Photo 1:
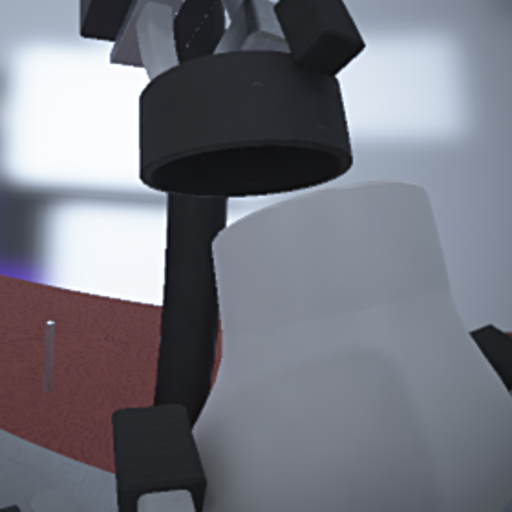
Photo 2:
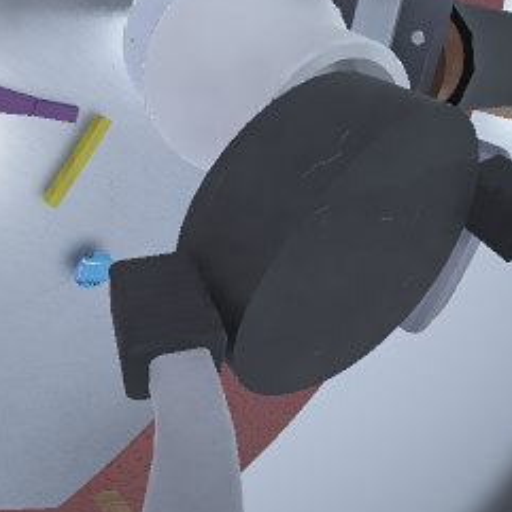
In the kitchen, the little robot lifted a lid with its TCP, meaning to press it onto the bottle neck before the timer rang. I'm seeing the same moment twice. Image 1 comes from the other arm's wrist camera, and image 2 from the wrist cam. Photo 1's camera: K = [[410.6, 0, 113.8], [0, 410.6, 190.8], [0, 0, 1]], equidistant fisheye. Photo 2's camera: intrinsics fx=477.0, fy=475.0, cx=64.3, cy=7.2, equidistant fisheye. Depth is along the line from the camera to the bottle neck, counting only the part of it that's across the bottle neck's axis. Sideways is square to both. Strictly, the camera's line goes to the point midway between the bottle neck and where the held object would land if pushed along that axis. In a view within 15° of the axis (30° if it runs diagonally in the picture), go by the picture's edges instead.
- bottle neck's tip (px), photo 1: [320, 224]
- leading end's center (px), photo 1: [246, 176]
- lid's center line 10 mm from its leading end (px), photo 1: [242, 130]
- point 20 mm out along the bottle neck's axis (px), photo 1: [294, 121]
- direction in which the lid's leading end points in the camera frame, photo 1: [0.00, 0.98, -0.21]
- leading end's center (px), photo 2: [306, 213]
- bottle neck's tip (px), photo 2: [338, 139]
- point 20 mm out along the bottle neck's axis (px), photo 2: [403, 191]
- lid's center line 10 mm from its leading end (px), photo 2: [349, 246]
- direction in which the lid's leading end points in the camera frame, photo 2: [-0.23, -0.15, 0.96]
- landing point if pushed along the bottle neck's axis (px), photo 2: [266, 166]
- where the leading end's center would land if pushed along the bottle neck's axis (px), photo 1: [259, 249]

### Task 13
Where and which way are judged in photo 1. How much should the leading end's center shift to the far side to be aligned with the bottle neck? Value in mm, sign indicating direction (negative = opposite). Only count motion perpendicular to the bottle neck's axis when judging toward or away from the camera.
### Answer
-9.7

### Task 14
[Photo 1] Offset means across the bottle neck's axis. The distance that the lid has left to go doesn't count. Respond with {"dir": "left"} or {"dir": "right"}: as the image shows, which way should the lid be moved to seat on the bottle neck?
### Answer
{"dir": "right"}

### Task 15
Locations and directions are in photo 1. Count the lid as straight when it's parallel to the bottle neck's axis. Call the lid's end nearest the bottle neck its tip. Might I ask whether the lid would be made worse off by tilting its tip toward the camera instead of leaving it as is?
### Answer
No

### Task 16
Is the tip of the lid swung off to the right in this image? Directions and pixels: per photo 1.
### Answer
No.

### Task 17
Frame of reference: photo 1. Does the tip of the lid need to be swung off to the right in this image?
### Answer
Yes.
